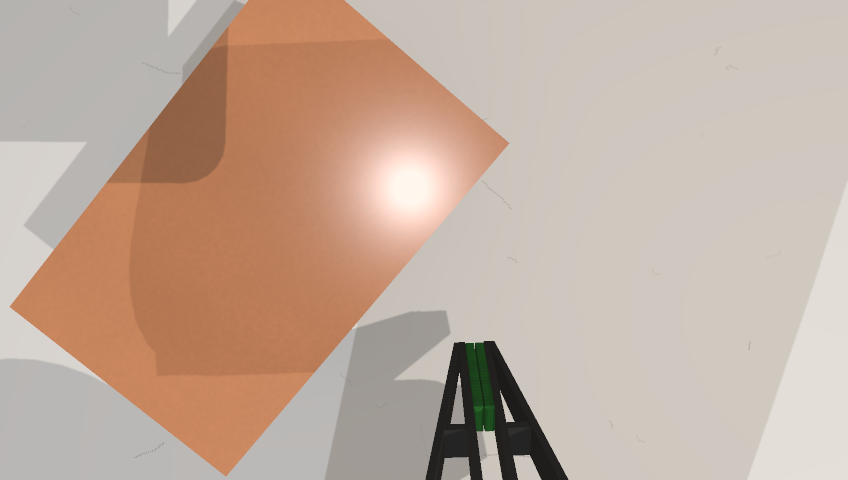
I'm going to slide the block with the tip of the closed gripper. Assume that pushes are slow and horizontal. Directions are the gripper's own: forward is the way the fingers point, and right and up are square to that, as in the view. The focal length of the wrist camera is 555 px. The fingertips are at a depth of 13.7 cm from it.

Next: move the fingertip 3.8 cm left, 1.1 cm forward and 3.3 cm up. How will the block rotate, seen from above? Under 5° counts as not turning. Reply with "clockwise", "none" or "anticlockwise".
none

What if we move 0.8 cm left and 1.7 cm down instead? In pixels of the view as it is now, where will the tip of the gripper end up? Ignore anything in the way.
(443, 407)

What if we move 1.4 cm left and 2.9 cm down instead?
(423, 443)

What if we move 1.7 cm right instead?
(544, 350)

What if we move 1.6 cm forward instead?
(468, 317)
